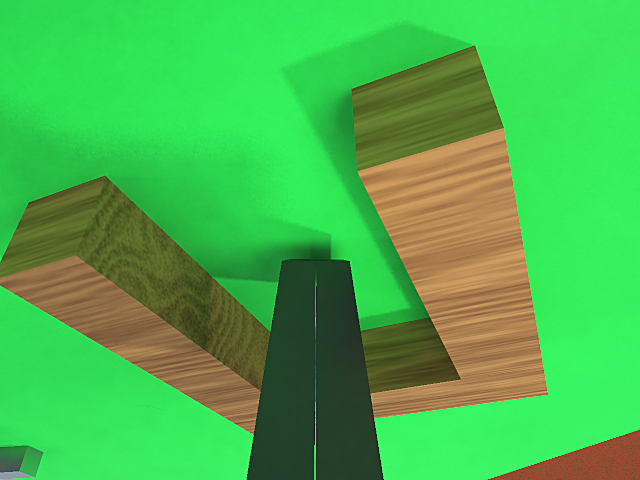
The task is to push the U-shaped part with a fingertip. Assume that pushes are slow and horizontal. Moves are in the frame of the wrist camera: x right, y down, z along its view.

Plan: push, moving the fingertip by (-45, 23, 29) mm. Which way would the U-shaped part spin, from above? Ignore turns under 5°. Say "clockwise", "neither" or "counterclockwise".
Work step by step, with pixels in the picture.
The push goes from (315, 278) to (153, 353).
In the picture, it goes mostly left.
The center of mass is at (336, 326). Projected to the push's height, it's at (336, 309).
The push's line passes above the center of mass.
Pushing left, above the center of mass, turns it counterclockwise.
Answer: counterclockwise
